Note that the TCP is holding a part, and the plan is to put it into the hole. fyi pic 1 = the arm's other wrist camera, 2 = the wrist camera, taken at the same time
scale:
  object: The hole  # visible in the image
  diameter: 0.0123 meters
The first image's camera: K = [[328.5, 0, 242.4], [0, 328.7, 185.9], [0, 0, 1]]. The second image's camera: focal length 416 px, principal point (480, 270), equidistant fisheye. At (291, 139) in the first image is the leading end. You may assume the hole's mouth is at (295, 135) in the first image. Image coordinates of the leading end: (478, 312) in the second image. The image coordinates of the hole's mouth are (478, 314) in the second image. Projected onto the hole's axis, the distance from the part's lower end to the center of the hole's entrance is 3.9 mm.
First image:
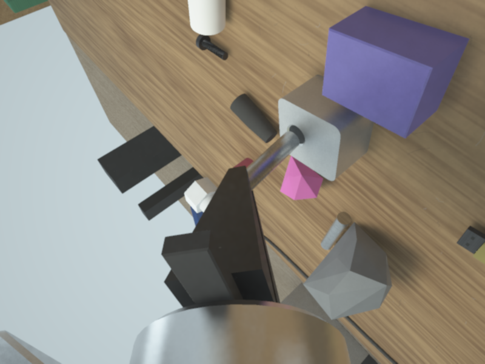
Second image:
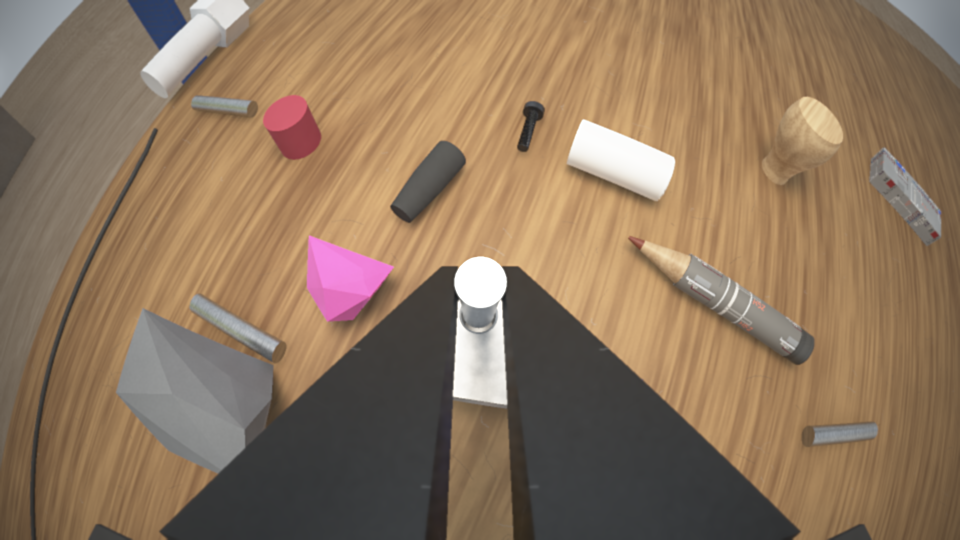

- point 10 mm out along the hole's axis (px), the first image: (283, 144)
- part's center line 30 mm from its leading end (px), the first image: (258, 170)
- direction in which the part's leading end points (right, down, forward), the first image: [0.65, -0.61, 0.45]
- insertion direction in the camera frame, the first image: [0.75, -0.56, 0.34]
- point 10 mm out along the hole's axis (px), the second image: (478, 306)
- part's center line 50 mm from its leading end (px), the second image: (480, 286)
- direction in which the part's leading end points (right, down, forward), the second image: [-0.01, 0.22, 0.98]
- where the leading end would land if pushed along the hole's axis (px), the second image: (478, 315)
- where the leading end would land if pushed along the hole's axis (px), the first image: (296, 135)
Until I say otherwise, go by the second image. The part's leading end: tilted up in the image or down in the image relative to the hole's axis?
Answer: up
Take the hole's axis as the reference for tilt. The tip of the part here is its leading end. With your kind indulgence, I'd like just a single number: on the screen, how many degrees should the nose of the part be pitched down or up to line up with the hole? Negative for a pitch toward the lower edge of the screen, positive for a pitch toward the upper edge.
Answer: -9°
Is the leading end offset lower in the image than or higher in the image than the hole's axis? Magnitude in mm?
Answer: lower, 0.5 mm
